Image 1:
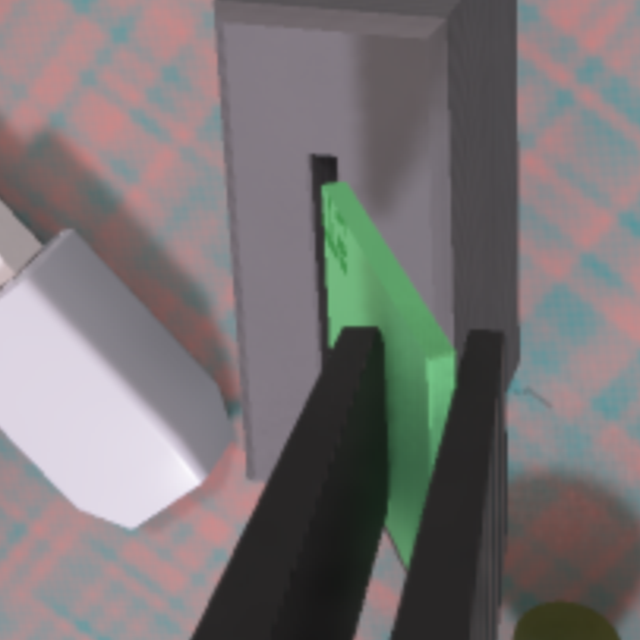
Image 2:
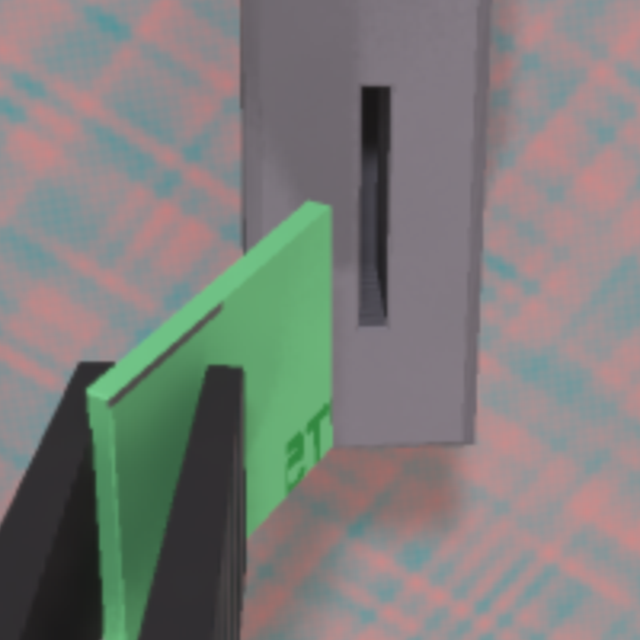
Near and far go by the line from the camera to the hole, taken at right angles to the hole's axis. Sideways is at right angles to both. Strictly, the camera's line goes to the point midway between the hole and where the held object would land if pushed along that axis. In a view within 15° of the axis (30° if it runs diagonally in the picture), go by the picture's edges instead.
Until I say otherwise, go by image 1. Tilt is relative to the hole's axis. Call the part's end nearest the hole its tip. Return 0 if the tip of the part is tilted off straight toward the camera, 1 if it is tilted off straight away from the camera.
1

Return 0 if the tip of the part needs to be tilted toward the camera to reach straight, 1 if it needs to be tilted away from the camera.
0

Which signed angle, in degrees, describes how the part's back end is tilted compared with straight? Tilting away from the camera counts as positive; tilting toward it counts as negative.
-20°

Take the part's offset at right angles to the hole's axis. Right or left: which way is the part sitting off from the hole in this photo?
right

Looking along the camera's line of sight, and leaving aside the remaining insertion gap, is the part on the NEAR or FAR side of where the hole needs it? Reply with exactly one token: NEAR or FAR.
NEAR

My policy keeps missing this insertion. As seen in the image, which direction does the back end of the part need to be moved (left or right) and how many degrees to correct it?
Left, 26 degrees

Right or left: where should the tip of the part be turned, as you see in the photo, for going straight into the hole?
right

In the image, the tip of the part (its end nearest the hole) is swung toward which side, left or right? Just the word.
left
